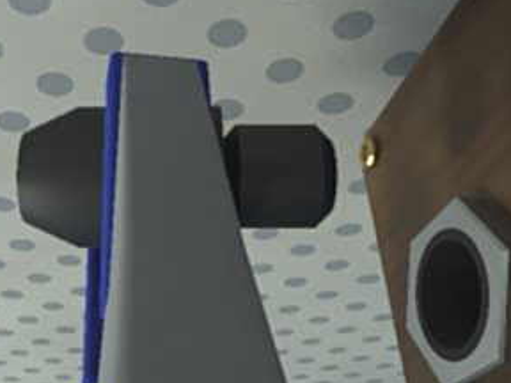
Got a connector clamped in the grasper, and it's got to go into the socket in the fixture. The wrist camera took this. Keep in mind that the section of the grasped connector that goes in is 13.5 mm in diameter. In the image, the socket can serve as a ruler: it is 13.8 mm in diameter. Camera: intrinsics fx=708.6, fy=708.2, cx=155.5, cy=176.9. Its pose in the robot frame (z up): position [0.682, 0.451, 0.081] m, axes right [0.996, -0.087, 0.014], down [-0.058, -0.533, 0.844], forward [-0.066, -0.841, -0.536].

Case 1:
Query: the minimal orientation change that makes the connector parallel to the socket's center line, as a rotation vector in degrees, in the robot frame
[0, 1, -11]
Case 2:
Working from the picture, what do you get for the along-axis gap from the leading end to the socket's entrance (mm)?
15 mm
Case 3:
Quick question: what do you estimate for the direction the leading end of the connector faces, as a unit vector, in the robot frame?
[1.00, -0.06, 0.03]
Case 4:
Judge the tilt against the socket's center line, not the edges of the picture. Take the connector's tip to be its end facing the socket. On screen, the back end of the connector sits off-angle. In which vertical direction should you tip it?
Up
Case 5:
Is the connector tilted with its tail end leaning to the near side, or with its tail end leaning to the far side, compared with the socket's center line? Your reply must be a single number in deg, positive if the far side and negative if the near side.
10
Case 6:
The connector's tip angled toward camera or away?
toward
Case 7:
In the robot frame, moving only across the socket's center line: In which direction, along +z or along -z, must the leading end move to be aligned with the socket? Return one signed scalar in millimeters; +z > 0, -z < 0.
14
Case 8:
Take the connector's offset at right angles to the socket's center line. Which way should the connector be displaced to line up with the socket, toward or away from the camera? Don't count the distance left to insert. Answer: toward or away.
toward
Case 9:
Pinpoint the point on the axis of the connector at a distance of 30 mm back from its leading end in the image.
[96, 177]
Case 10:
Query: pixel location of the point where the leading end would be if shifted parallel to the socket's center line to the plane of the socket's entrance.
[441, 184]
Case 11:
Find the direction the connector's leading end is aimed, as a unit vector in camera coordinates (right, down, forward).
[1.00, -0.01, -0.03]
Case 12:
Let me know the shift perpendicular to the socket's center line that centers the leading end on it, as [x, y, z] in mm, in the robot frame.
[-1.0, -4.1, 13.6]
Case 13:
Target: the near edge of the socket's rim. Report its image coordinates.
[482, 300]
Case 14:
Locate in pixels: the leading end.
[329, 176]
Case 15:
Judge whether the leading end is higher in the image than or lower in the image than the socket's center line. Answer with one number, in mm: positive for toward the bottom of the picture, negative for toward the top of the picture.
-14
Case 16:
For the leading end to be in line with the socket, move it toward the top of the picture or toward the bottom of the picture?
down
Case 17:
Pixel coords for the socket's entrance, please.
[449, 293]
